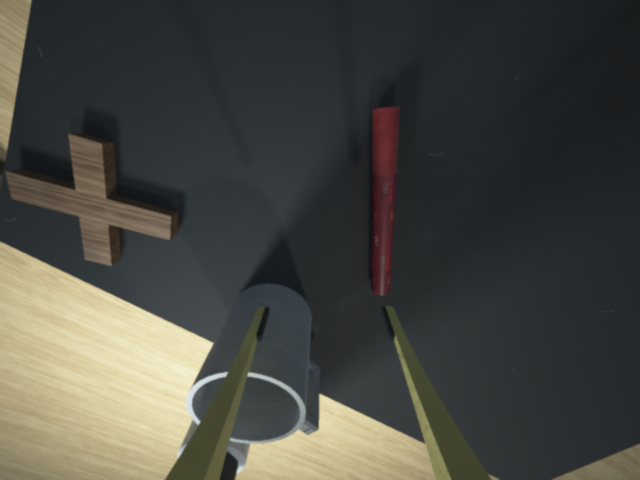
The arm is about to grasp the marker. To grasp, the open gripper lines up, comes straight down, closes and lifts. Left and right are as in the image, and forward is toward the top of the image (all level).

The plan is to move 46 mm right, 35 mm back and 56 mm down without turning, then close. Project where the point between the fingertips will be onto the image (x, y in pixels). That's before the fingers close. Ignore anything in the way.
(377, 296)

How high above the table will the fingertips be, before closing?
12 mm

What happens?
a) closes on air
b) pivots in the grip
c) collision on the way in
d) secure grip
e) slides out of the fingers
a

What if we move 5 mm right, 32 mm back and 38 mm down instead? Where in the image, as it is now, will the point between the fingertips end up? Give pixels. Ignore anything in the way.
(330, 307)

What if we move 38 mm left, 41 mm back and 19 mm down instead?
(273, 333)

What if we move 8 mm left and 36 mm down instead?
(314, 275)

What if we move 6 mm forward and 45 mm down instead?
(324, 261)

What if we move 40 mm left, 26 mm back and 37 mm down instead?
(272, 302)

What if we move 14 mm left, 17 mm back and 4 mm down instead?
(303, 325)

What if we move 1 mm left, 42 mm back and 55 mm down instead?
(322, 302)

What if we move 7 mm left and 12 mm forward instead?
(312, 293)
